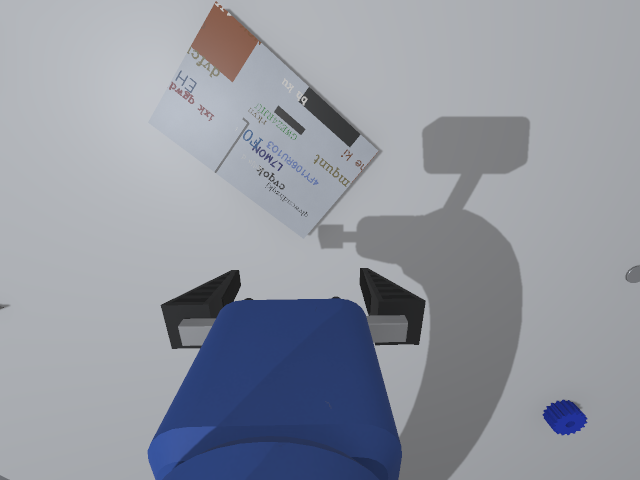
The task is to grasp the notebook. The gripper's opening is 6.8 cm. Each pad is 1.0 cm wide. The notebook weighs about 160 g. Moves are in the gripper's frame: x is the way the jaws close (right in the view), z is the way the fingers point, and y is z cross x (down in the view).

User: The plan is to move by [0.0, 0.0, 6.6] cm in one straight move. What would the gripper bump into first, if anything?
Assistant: Nothing

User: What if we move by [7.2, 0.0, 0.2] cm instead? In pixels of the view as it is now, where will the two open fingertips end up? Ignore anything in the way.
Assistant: [366, 274] and [483, 272]

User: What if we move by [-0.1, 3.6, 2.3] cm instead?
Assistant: [253, 306] and [351, 304]

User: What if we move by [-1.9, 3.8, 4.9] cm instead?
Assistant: [236, 290] and [323, 288]

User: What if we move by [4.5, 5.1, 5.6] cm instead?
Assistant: [318, 298] and [401, 297]
